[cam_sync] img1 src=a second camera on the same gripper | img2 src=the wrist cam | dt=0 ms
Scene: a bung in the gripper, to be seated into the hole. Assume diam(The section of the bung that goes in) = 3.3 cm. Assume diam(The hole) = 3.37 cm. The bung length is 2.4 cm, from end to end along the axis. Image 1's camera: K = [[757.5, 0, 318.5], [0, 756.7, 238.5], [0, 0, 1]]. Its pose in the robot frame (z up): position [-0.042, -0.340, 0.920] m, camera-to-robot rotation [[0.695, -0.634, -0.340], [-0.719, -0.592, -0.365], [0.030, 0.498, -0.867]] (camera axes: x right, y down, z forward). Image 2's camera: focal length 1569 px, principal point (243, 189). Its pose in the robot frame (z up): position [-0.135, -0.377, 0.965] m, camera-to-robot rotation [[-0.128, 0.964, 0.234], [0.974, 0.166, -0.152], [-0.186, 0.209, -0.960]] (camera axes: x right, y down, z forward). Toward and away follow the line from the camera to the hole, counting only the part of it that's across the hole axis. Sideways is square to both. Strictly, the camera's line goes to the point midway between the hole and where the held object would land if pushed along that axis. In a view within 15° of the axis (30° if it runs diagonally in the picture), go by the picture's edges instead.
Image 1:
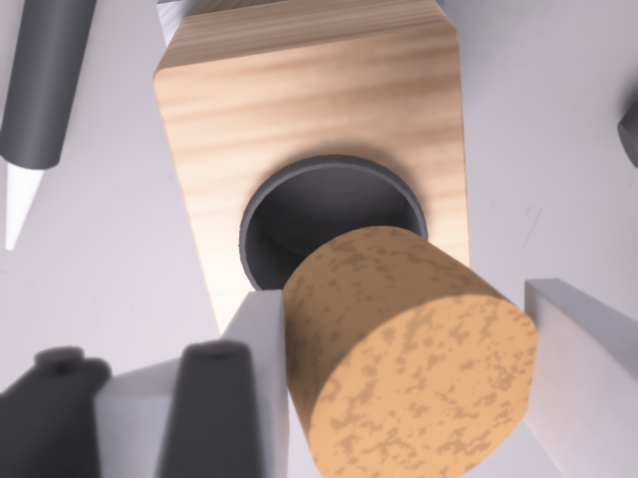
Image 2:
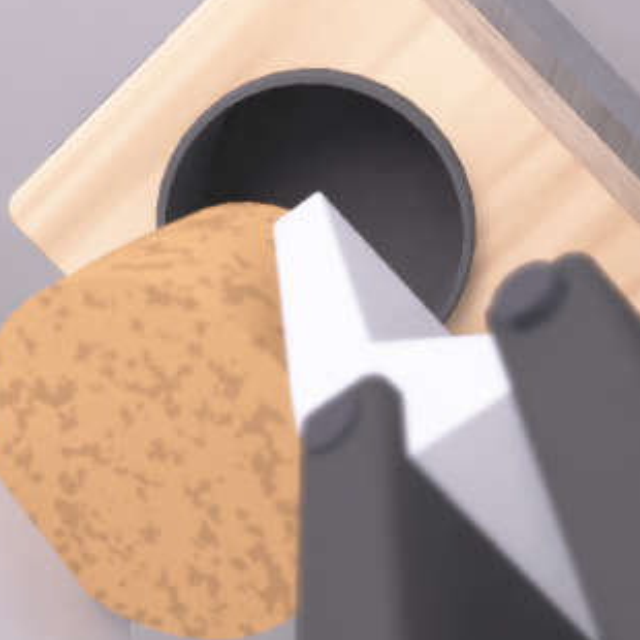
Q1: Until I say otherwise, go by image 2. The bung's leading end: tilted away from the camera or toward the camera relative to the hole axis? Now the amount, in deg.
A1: toward, 17°
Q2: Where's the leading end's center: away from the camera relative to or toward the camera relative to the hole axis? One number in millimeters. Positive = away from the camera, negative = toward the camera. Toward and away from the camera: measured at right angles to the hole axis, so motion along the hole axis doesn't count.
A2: 4.6
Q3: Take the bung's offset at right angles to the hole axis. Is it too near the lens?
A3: No
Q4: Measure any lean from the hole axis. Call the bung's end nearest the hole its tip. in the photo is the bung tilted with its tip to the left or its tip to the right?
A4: right
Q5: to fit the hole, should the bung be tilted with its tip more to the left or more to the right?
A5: left
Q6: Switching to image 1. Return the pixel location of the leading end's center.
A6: (361, 306)
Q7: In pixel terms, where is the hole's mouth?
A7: (333, 248)
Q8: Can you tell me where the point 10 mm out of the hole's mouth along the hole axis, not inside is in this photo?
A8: (336, 276)
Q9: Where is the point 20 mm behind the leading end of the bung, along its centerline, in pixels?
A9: (419, 387)
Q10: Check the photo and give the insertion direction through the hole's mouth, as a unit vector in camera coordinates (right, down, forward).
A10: [-0.03, -0.50, 0.87]
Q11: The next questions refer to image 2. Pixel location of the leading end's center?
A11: (270, 342)
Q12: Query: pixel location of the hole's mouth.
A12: (311, 232)
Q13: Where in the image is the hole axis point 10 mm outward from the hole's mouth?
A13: (298, 254)
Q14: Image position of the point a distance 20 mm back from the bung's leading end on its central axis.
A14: (171, 443)
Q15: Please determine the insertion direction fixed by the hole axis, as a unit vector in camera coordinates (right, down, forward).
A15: [0.19, -0.21, 0.96]
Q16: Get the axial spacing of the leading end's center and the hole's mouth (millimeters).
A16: 25.0 mm
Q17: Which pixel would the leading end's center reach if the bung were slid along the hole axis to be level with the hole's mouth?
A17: (307, 275)
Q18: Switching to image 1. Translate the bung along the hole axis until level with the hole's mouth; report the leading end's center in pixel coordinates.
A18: (351, 230)
